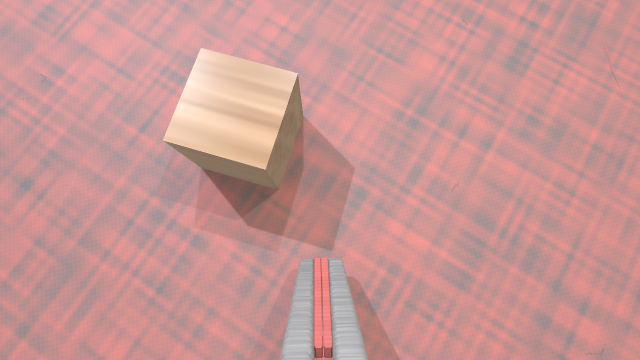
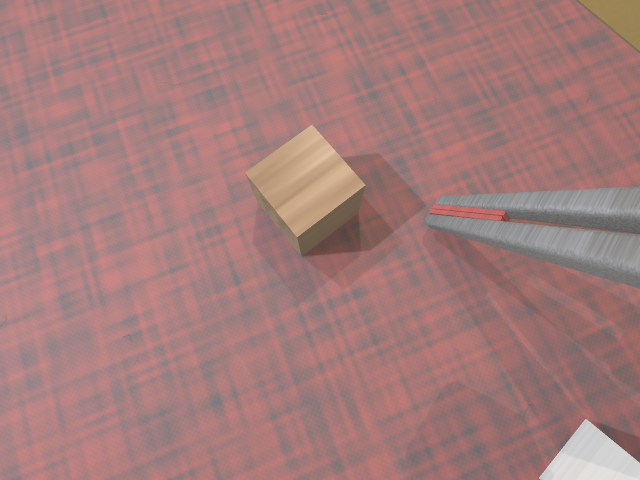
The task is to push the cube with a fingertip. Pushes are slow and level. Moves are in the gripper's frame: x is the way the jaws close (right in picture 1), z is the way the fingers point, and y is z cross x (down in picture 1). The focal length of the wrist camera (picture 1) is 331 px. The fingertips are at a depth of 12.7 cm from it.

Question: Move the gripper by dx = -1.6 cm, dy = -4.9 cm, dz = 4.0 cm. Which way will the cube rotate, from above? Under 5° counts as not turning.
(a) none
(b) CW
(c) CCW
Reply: c
